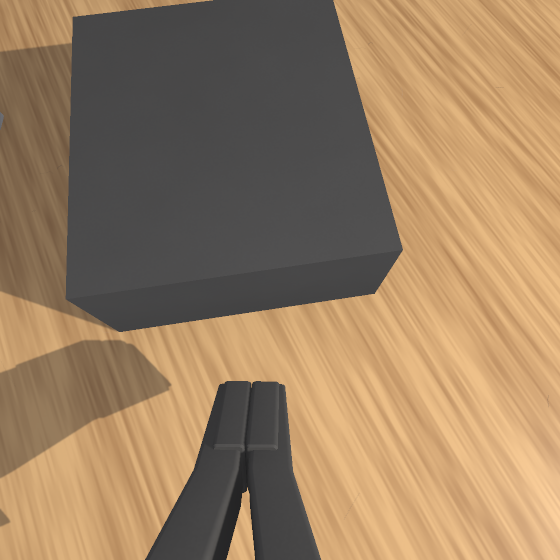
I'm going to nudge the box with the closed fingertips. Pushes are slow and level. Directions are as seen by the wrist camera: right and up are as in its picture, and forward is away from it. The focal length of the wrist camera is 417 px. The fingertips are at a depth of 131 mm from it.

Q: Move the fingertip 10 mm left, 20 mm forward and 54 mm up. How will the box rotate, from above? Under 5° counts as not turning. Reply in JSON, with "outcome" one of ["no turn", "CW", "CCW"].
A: {"outcome": "no turn"}

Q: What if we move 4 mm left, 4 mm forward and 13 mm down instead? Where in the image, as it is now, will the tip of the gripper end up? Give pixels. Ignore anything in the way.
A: (241, 438)

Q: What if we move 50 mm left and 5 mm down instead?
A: (92, 419)

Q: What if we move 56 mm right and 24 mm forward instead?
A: (408, 384)

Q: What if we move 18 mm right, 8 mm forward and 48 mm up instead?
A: (308, 250)
